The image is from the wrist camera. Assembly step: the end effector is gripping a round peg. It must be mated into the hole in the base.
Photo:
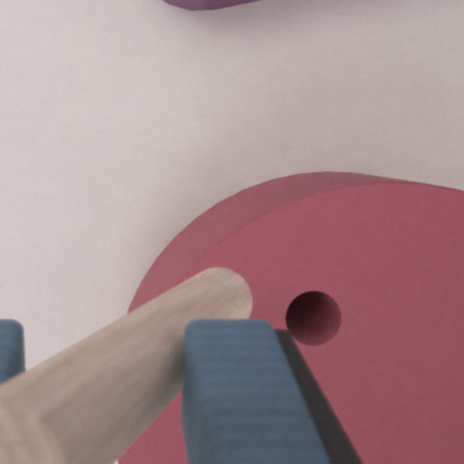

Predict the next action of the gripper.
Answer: Swing the round peg's back end 22° right and 2° down in the image, pivoting on its tip. Shift the round peg 21.2 mm right and 8.5 mm down in the image. Then push it straight in.
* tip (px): [219, 300]
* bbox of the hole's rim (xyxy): [285, 290, 341, 345]
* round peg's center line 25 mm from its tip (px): [174, 335]
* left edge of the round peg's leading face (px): [187, 297]
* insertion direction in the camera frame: [0.00, -0.07, 1.00]
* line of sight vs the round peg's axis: 16°
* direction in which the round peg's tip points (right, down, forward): [0.37, -0.03, 0.93]
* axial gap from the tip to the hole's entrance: 22.0 mm
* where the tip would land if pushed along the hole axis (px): [200, 273]
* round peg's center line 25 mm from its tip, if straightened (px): [252, 347]
